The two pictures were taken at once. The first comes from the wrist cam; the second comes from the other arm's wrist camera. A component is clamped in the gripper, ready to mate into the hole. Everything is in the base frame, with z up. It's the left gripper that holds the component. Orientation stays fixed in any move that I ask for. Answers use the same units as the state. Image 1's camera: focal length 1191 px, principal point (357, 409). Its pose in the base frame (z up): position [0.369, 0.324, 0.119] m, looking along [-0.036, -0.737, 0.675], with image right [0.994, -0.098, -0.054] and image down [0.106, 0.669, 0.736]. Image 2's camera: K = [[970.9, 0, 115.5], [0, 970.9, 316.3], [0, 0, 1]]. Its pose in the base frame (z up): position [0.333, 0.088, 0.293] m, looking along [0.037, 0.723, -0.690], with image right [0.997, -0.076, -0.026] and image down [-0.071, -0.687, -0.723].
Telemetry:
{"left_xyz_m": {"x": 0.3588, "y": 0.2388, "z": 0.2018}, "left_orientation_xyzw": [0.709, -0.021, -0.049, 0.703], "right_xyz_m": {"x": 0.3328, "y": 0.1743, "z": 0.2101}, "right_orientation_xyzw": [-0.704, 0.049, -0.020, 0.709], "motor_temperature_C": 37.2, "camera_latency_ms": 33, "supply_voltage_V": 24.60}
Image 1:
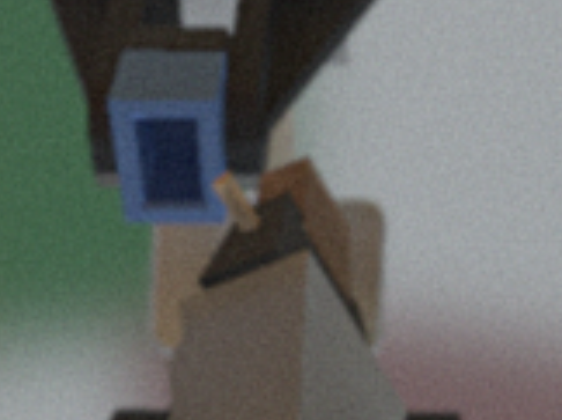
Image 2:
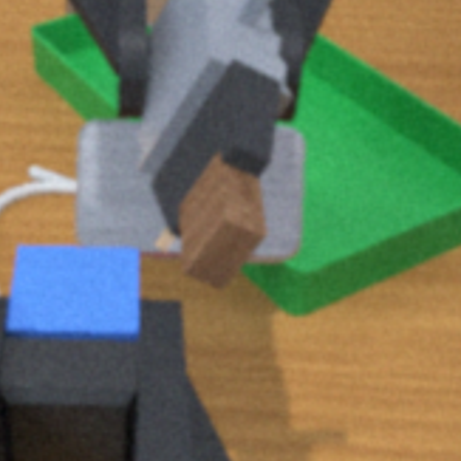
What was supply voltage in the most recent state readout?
24.60 V
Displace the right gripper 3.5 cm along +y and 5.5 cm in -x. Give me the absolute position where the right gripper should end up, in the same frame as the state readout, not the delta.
{"x": 0.2778, "y": 0.2093, "z": 0.2101}
